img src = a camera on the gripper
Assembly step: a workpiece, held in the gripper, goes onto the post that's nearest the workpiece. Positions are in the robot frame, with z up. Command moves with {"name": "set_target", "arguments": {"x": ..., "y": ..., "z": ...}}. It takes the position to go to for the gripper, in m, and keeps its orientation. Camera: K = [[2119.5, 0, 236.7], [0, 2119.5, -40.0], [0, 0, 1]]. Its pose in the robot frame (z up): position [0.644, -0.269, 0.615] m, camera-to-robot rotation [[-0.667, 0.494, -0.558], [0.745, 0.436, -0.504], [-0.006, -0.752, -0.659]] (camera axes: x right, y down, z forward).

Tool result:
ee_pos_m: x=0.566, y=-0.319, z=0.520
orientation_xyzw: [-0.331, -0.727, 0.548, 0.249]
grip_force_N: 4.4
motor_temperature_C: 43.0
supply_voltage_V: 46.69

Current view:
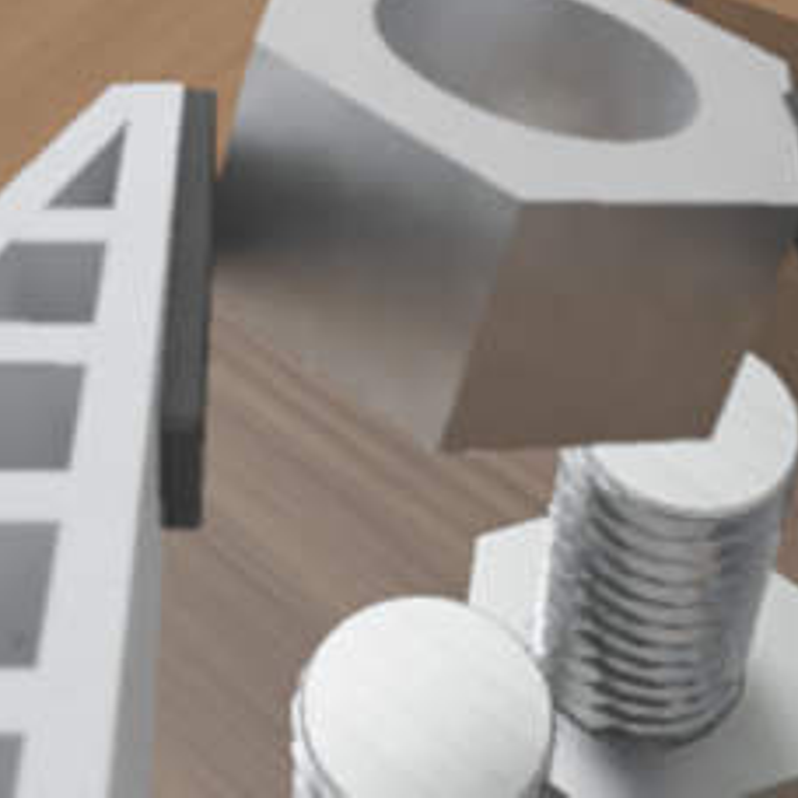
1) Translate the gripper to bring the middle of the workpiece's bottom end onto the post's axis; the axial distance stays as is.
{"name": "set_target", "arguments": {"x": 0.570, "y": -0.315, "z": 0.520}}
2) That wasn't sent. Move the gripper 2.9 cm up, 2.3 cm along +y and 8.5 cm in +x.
{"name": "set_target", "arguments": {"x": 0.651, "y": -0.296, "z": 0.549}}
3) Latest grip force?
4.4 N
